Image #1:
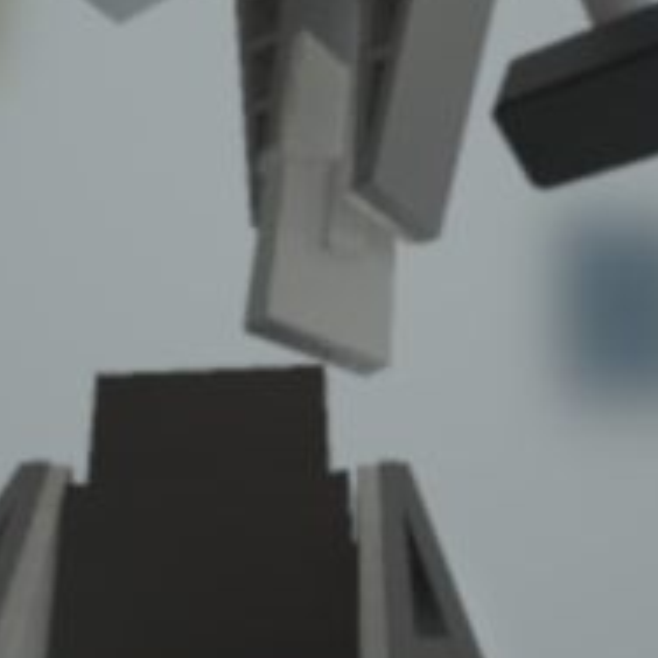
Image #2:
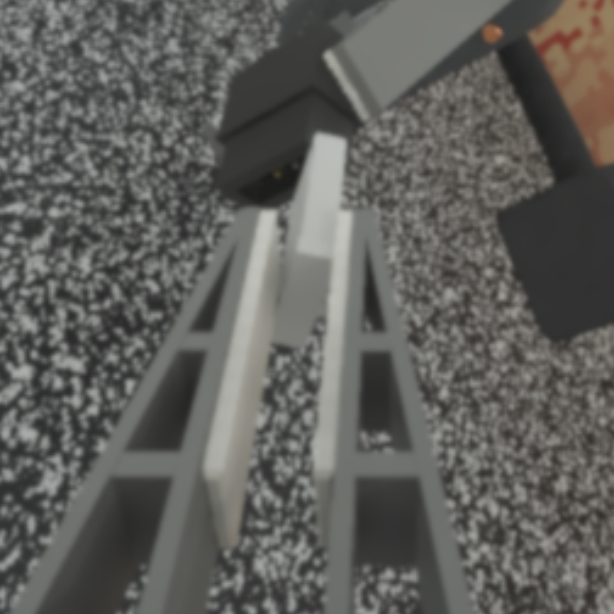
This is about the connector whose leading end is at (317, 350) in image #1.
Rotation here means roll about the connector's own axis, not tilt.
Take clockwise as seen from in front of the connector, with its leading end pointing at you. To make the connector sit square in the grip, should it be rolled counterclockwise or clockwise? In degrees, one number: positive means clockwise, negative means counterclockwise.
+17
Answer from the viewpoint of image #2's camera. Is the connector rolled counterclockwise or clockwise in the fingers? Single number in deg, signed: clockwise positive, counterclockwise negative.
+17
